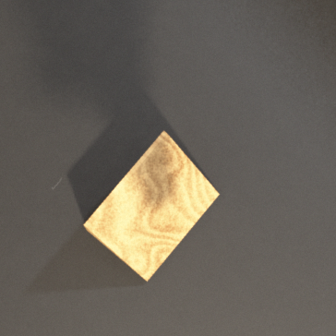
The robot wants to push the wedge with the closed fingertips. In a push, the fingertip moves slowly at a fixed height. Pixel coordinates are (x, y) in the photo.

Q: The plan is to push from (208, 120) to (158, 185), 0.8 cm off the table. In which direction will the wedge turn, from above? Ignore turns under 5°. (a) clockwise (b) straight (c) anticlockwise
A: b
